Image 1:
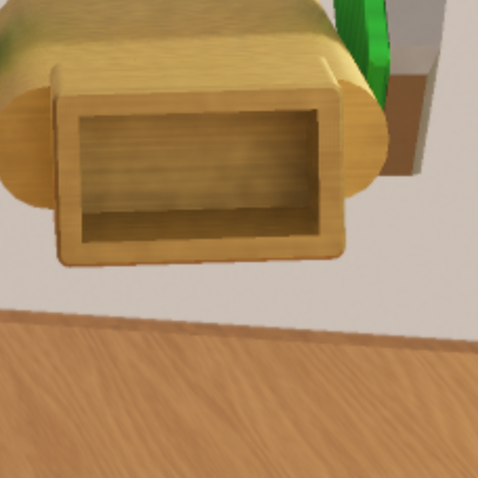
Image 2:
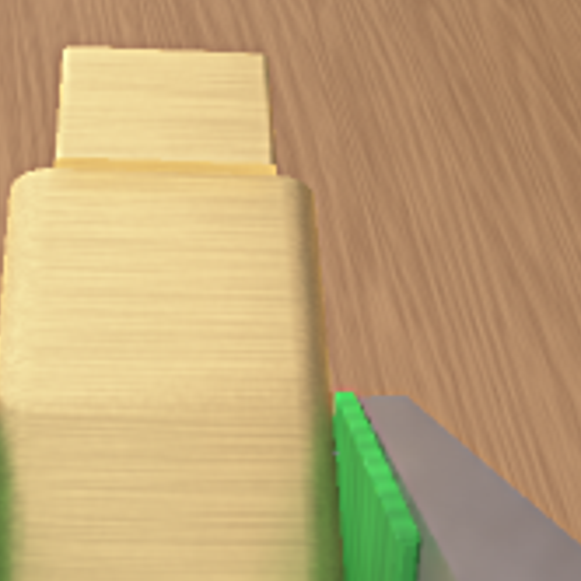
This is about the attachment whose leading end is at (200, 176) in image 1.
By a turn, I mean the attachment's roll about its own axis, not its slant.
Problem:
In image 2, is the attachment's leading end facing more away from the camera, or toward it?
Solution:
Away
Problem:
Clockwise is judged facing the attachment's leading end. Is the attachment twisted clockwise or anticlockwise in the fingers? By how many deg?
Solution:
Anticlockwise, 2 degrees
